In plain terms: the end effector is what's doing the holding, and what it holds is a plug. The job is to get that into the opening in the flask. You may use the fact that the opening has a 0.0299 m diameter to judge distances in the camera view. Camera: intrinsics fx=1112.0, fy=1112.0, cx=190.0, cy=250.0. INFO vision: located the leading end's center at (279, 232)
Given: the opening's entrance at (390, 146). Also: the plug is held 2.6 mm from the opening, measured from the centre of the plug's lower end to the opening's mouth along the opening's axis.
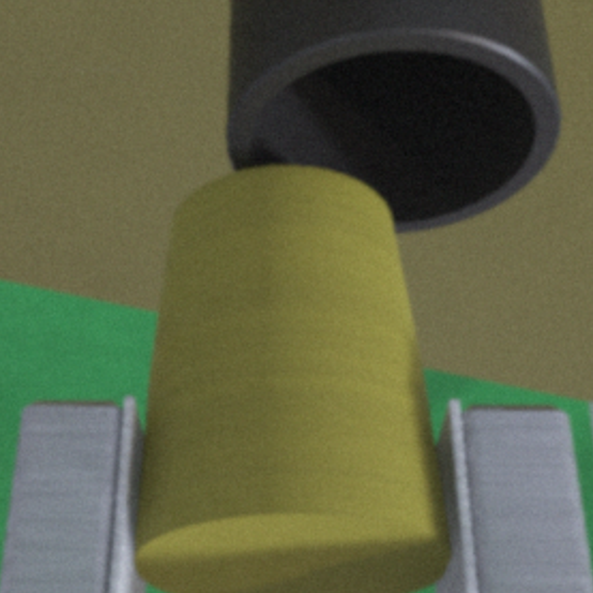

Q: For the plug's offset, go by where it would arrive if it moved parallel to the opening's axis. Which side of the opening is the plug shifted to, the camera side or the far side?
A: The far side, 11.9 mm.
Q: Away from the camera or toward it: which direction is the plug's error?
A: Away from the camera.
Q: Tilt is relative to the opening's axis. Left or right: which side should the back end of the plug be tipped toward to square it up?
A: Left
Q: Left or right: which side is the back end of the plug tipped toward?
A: Right
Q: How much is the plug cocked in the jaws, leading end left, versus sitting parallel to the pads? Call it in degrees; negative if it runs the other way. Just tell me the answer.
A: 2
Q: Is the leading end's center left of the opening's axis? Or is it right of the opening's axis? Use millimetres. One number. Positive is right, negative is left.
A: -12.4
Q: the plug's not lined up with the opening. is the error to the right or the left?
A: to the left
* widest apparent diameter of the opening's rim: 287 px
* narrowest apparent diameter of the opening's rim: 173 px
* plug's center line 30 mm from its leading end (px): (288, 480)
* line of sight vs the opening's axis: 52 degrees
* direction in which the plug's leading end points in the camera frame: [0.01, -0.84, 0.54]
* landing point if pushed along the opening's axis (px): (279, 213)
